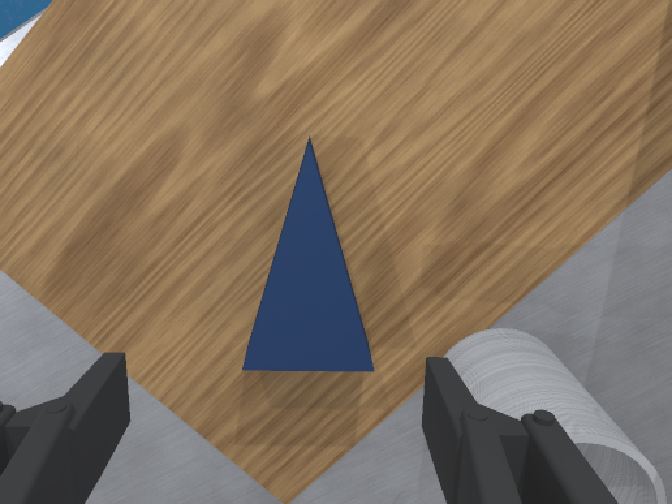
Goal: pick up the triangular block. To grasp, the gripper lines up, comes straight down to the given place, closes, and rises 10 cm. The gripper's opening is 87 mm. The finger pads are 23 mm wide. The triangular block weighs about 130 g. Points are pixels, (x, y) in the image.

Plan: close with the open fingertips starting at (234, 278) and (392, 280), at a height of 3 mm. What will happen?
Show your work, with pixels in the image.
Way in: clear.
The fingers overlap it by 33 mm from their tips.
Width at the pads: 52 mm
Once gripped, the pads press on it about 15° from head-on.
Weight: about 130 g
Center of mass: (308, 287), 0 mm horizontally from the middle of where it's gripped
The pads can hold that.
Answer: It's held firmly, and lifts cleanly.
